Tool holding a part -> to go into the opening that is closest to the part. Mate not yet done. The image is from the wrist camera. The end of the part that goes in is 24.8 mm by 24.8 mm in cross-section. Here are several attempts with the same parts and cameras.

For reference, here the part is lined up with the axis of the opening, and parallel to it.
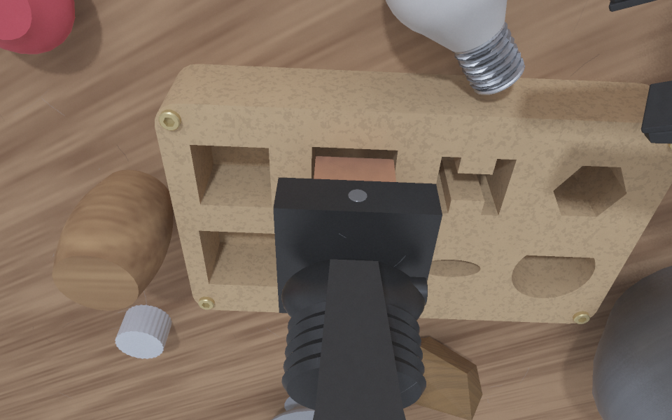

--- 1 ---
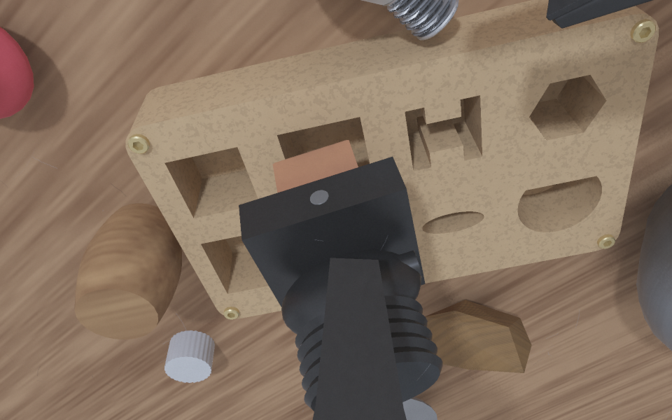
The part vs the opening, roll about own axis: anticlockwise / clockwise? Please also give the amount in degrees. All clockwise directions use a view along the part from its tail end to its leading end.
2° anticlockwise
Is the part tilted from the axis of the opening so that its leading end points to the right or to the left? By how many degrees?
7° left
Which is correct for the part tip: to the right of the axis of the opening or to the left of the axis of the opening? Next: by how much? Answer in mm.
2.9 mm left
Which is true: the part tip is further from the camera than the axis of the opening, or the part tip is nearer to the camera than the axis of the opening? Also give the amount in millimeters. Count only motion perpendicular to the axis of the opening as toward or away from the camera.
0.5 mm further
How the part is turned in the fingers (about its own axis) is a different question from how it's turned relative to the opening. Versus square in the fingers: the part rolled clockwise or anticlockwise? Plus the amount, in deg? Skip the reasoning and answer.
17° anticlockwise
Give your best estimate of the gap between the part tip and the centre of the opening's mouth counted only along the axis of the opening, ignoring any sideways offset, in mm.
9.0

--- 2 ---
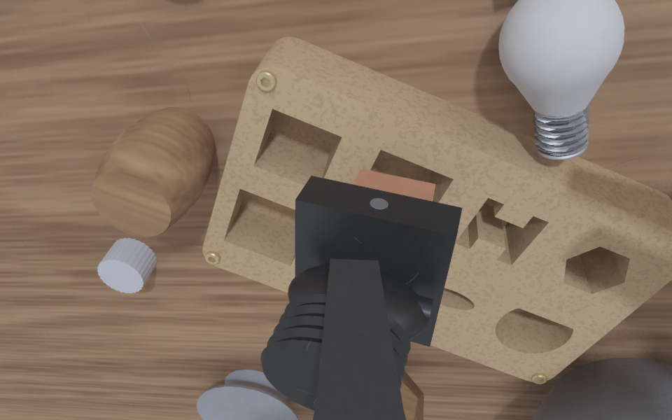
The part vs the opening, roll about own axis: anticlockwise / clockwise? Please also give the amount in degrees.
18° anticlockwise
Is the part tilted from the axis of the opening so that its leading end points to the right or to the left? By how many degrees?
9° right
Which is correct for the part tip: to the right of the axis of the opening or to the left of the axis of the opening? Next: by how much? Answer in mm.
1.9 mm left
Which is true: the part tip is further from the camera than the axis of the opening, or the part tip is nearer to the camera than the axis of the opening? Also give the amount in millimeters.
4.0 mm nearer
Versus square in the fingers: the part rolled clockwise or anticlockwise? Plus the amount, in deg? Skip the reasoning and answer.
1° anticlockwise
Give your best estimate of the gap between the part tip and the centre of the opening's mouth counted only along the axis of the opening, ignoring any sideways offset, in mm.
12.7
